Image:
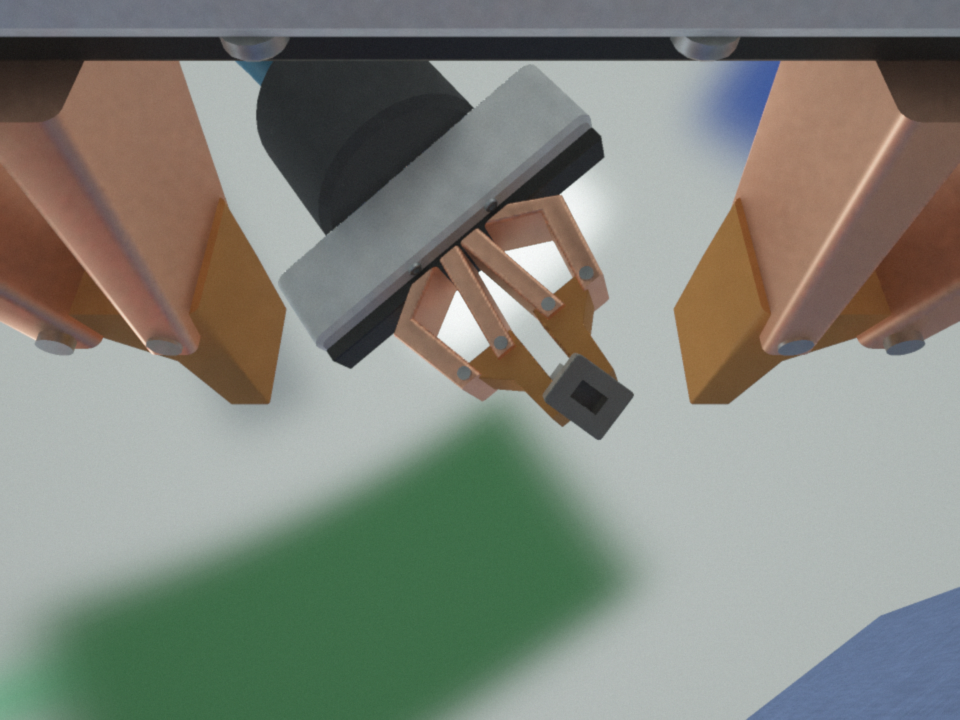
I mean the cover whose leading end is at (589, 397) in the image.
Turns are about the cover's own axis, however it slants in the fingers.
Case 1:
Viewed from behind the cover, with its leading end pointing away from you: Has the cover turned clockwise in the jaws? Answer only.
Yes
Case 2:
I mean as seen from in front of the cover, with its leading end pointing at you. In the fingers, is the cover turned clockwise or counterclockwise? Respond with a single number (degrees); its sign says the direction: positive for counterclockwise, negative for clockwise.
15
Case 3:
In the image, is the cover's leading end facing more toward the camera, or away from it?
Toward
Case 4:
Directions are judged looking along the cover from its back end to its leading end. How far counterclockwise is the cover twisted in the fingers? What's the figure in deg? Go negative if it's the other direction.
-15
